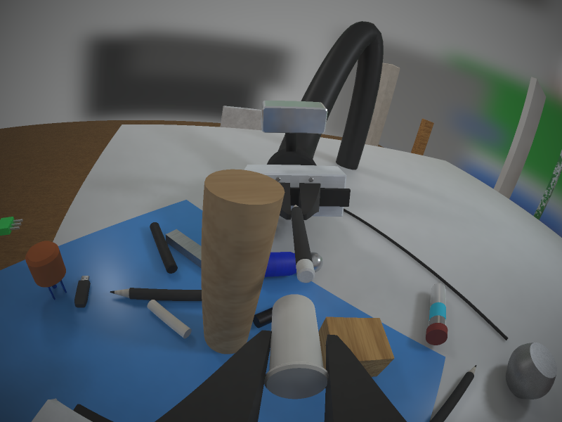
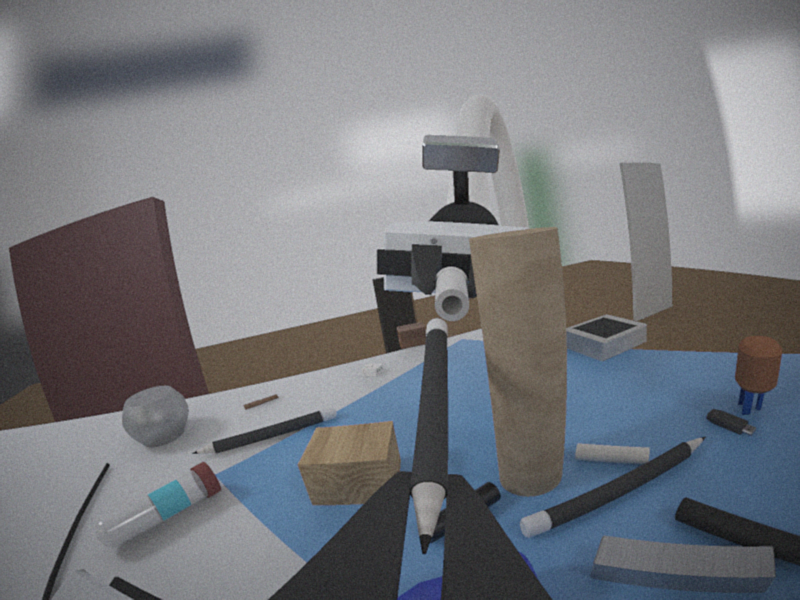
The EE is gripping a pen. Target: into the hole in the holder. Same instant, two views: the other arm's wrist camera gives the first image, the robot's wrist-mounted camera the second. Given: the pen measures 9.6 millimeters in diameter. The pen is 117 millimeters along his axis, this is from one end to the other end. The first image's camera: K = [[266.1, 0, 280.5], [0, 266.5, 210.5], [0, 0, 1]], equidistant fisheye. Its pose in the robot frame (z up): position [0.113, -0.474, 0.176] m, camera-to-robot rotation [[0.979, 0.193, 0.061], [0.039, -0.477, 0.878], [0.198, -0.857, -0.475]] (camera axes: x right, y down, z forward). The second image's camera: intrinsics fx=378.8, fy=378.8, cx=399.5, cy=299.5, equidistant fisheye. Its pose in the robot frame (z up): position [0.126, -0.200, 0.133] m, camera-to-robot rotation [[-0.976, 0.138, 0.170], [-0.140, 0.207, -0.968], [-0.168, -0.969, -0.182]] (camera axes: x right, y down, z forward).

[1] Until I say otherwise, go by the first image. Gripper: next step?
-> Shift the pen 7.4 mm left and 1.4 mm closer to the camera. Then push it straight in.
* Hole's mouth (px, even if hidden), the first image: (293, 310)
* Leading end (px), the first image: (306, 276)
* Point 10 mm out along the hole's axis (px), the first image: (292, 296)
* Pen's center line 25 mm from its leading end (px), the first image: (302, 253)
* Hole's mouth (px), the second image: (452, 305)
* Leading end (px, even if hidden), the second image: (437, 327)
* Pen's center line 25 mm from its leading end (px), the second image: (436, 352)
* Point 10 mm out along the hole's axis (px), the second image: (452, 312)
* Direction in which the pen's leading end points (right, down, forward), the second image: [0.11, -0.35, 0.93]
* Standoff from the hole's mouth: 27.5 mm
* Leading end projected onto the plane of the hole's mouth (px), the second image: (438, 305)
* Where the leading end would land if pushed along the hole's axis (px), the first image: (310, 311)
